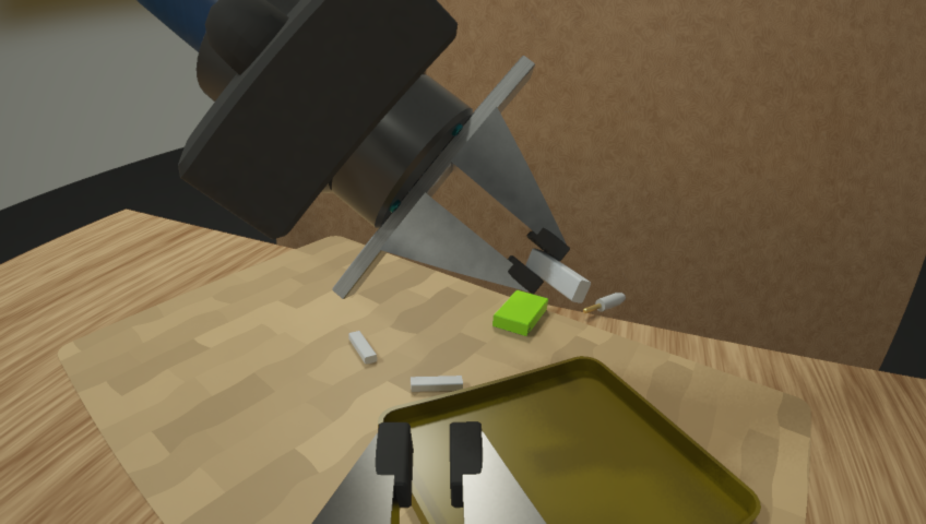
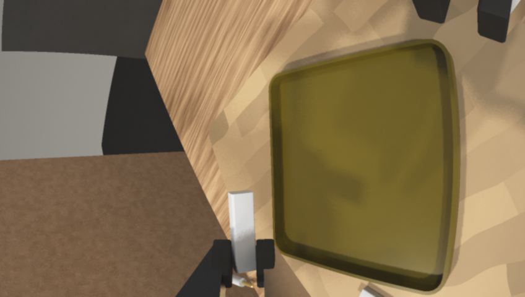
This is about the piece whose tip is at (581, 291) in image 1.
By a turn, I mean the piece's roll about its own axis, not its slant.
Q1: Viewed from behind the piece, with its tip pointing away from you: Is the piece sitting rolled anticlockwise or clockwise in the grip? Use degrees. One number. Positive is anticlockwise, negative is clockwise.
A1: -21
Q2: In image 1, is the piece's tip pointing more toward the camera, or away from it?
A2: toward
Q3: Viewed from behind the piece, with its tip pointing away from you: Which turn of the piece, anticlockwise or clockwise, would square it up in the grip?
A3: anticlockwise
